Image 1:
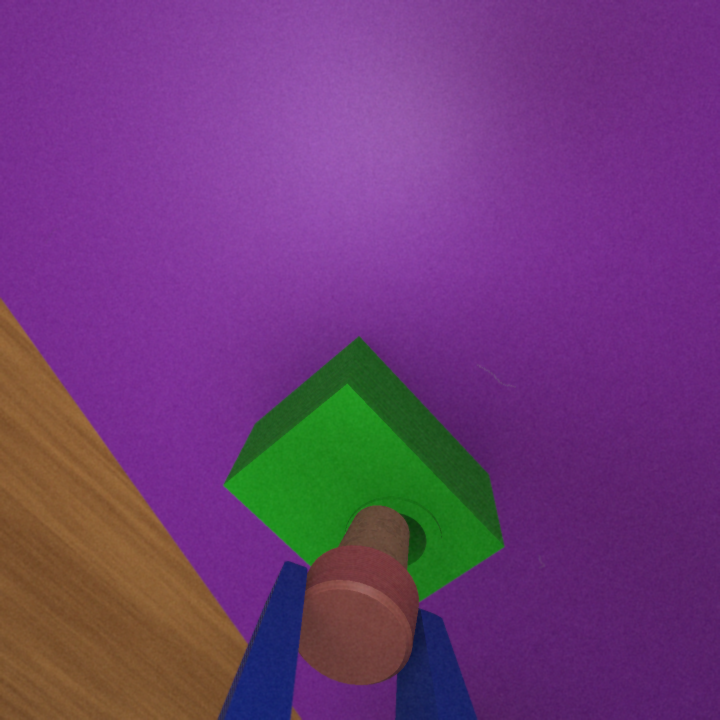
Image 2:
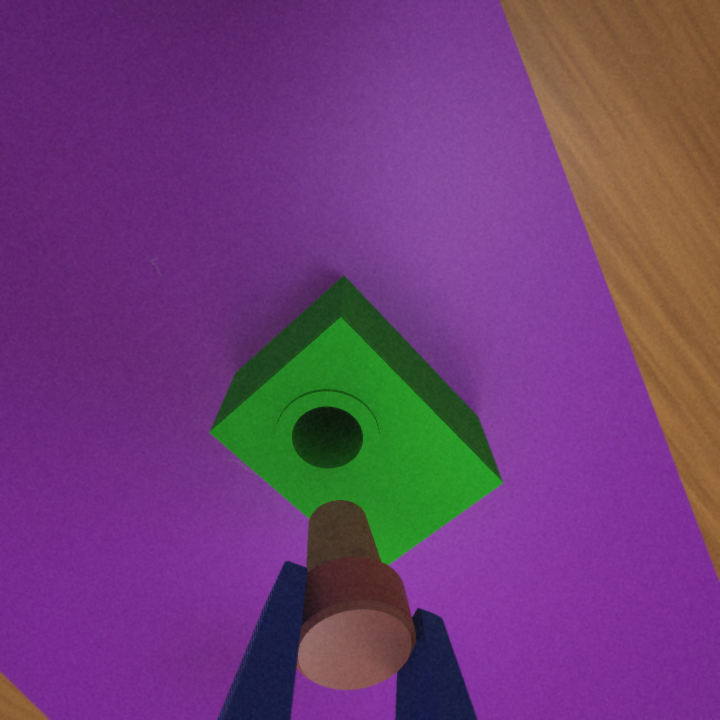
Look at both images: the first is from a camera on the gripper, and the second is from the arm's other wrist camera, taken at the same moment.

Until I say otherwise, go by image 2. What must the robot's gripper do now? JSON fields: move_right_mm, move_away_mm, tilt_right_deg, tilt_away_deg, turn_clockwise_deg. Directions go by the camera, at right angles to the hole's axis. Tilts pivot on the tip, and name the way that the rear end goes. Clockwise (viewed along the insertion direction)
{"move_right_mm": -3.5, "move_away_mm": -12.6, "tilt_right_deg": -7, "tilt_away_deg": -3, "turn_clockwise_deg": 0}
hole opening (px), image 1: [393, 540]
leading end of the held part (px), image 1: [380, 531]
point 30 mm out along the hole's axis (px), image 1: [388, 635]
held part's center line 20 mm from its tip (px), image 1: [362, 591]
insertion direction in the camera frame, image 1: [0.08, -0.36, 0.93]
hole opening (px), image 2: [327, 438]
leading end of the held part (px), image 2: [337, 523]
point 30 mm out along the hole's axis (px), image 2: [320, 521]
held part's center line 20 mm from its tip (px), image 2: [347, 595]
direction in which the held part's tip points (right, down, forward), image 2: [-0.12, -0.44, 0.89]
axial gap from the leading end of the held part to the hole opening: 14.0 mm
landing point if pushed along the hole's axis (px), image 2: [339, 485]
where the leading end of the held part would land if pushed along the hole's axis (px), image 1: [383, 494]
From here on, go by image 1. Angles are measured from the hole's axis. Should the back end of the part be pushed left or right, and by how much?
Right, 7°
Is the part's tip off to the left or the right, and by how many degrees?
The right, 7°
